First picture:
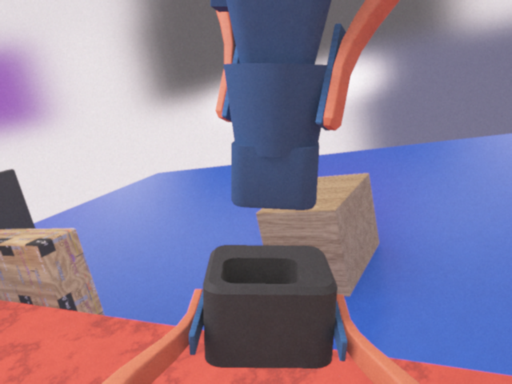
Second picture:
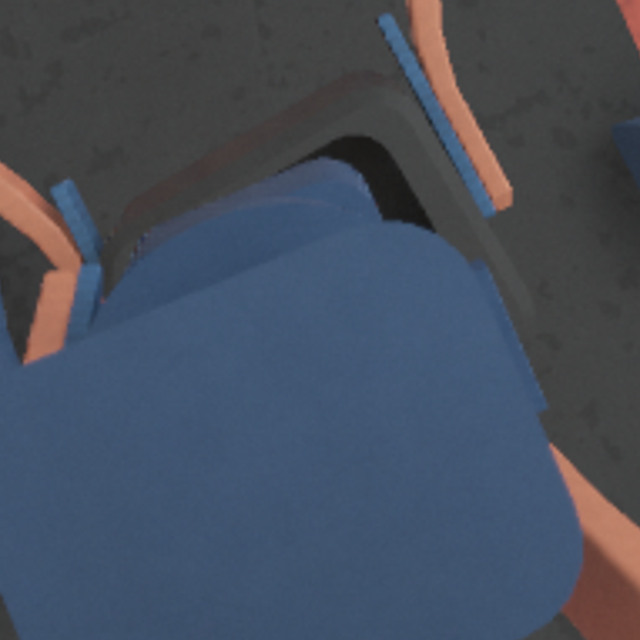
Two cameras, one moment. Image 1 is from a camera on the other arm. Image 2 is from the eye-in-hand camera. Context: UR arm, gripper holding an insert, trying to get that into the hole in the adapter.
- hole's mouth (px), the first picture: [260, 270]
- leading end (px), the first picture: [274, 200]
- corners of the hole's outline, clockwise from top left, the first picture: [223, 257], [296, 258], [302, 284], [219, 283]
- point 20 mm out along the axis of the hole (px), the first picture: [261, 220]
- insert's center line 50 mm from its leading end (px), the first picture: [278, 49]
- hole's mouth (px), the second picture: [315, 247]
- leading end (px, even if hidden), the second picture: [269, 276]
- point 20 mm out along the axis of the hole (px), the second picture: [319, 276]
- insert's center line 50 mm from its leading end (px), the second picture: [268, 388]
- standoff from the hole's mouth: 29 mm
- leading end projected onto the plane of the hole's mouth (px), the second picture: [269, 234]
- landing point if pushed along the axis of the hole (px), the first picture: [272, 275]

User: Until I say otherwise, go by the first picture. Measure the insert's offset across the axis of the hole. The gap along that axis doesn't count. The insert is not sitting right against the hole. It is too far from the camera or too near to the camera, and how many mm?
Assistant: Too near to the camera, by 4 mm.

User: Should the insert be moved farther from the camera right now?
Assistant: Yes

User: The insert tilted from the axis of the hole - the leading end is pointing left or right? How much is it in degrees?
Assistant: 0 deg

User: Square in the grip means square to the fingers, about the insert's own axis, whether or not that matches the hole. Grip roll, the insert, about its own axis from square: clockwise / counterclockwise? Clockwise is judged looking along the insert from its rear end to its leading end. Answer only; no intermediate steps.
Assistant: counterclockwise

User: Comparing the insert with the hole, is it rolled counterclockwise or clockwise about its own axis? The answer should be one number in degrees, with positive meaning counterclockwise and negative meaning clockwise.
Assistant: -7

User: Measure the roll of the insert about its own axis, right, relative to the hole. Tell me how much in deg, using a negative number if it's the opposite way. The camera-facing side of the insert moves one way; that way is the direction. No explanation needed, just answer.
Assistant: -7

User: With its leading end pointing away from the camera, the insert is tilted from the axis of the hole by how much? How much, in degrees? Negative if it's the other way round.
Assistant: 0

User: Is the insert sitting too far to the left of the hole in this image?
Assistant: No

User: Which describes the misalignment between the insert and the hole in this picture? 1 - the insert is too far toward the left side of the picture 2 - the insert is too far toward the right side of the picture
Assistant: 2

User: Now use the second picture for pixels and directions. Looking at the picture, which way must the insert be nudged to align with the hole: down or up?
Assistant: Down
